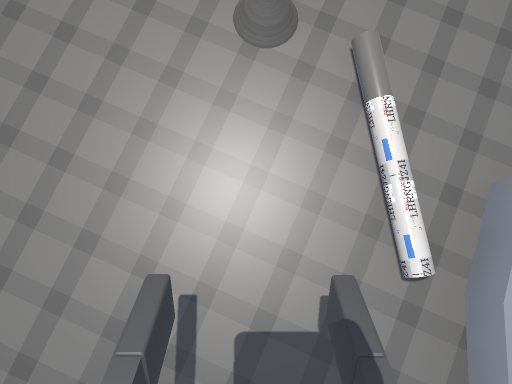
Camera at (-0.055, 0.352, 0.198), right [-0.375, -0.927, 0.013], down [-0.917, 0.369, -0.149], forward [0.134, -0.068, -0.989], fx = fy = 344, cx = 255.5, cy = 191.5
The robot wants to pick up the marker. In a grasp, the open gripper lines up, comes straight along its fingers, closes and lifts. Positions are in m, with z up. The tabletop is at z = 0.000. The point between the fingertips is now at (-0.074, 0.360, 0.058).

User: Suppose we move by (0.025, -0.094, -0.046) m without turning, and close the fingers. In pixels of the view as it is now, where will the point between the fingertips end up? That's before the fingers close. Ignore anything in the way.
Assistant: (390, 174)

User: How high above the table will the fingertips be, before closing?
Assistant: 0.011 m

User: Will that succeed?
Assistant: Yes.

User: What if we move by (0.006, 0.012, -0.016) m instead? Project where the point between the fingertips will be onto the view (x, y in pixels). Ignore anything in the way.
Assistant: (220, 289)

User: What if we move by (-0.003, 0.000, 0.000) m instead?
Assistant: (253, 303)
